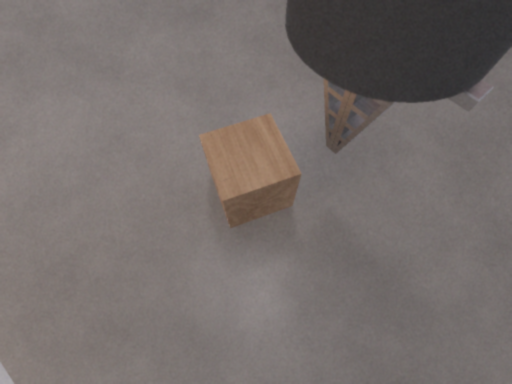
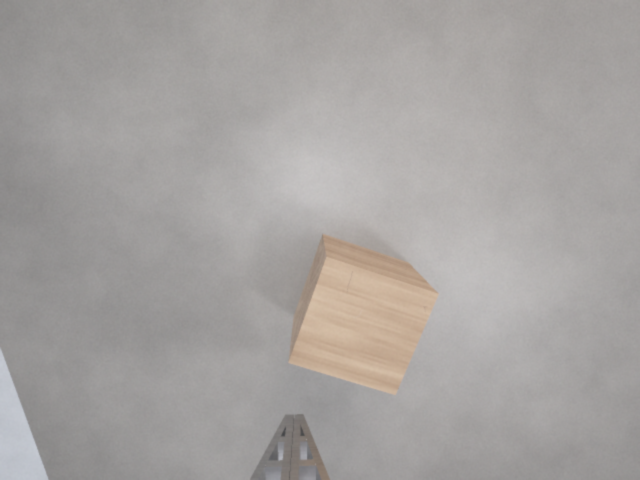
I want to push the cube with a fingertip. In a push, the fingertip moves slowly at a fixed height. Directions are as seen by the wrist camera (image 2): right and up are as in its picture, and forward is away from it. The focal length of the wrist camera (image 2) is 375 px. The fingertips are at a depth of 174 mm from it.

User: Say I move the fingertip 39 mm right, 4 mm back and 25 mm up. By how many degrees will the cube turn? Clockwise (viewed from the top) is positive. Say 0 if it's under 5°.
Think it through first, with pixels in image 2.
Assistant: The push goes from (294, 422) to (379, 373).
In image 2, it goes mostly right.
The center of mass is at (355, 306). Projected to the push's height, it's at (361, 324).
The push's line passes below the center of mass.
Pushing right, below the center of mass, turns it counterclockwise.
Answer: -19

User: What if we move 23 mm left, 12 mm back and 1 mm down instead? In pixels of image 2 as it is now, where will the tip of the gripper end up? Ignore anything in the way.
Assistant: (239, 439)

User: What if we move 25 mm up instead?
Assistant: (294, 368)

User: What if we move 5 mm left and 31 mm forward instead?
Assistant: (289, 395)

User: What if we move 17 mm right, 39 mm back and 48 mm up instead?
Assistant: (334, 342)

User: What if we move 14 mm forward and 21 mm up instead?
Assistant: (296, 366)

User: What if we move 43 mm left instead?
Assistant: (203, 422)

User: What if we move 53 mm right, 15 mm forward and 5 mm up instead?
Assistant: (401, 397)
